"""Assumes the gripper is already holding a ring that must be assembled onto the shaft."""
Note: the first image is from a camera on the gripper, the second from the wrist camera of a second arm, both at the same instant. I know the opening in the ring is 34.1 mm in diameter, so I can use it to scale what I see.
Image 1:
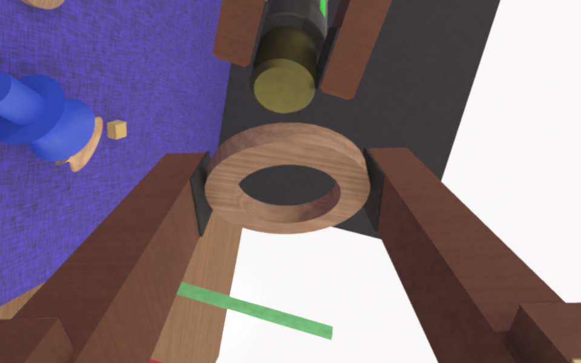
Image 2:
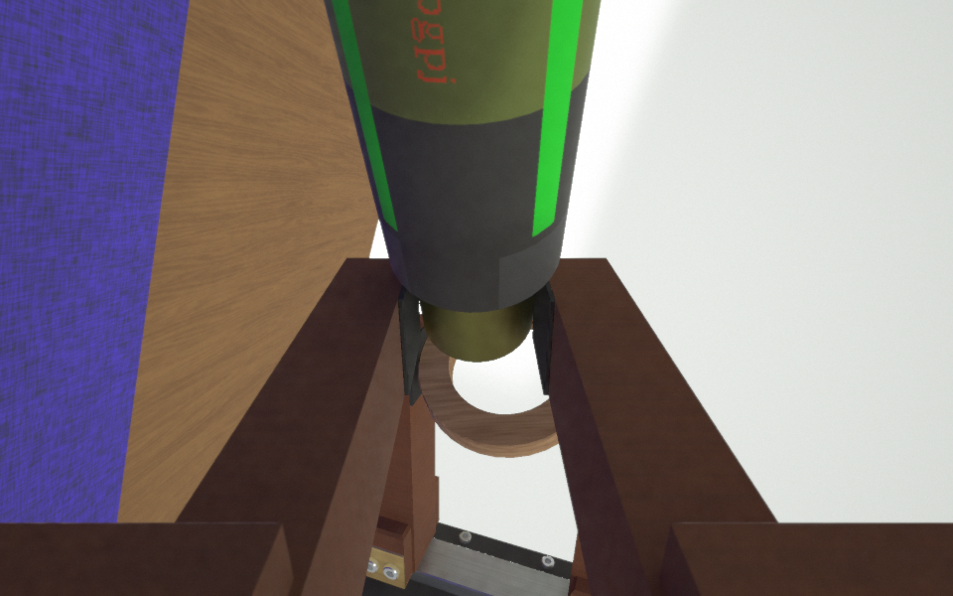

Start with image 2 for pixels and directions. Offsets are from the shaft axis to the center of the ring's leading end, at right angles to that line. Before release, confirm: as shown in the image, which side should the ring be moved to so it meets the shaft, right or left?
Left
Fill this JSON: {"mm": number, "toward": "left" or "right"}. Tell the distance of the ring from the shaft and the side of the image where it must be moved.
{"mm": 7, "toward": "left"}
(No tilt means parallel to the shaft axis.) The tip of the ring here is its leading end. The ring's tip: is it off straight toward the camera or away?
Away, by 2°.
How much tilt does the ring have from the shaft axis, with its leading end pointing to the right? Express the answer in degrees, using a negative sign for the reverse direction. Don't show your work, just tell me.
-6
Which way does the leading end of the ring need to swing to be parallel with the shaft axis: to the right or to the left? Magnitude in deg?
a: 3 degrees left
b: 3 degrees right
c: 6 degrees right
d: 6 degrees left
c
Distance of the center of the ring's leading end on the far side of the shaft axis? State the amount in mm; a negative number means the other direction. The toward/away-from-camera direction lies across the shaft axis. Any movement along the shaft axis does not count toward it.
8
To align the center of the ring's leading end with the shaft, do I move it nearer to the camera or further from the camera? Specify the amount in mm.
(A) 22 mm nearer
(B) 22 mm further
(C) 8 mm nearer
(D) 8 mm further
C
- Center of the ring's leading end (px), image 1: (287, 179)
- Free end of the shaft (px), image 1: (281, 91)
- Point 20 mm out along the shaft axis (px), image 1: (276, 130)
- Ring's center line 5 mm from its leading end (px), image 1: (287, 191)
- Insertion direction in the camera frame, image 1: [0.08, -0.81, 0.58]
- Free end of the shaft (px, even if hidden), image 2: (478, 319)
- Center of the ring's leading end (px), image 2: (506, 359)
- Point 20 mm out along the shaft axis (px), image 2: (480, 362)
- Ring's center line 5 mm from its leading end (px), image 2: (508, 368)
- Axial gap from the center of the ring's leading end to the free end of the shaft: 33 mm
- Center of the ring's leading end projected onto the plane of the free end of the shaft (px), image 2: (509, 291)
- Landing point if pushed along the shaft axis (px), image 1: (294, 112)
